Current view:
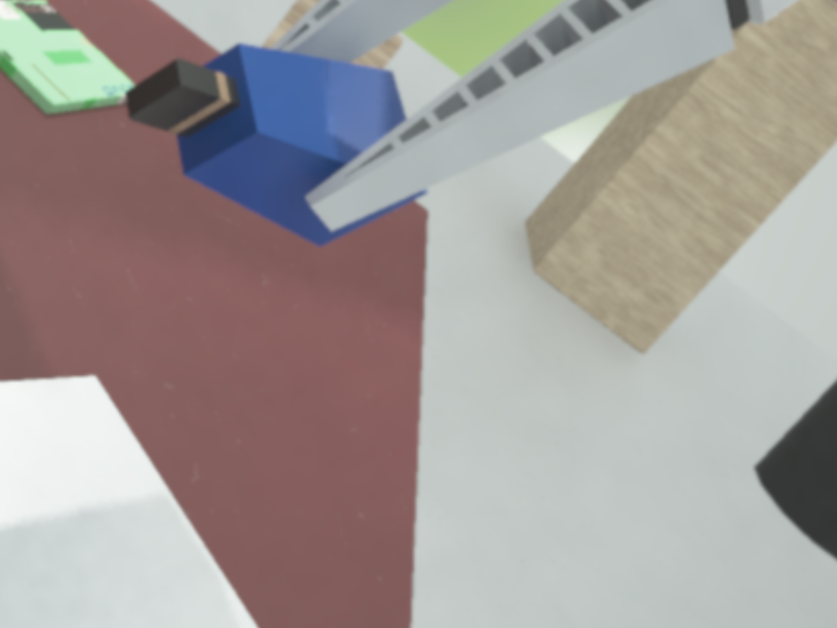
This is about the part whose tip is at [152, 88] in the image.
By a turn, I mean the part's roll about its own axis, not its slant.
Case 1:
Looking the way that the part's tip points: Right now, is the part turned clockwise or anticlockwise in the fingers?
Anticlockwise
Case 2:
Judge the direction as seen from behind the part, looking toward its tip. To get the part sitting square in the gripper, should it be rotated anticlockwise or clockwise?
Clockwise
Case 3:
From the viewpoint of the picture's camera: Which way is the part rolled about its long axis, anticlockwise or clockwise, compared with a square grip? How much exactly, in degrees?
19° clockwise
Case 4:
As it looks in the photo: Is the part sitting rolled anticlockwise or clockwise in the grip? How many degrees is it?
19° clockwise
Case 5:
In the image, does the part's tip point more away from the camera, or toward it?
Toward
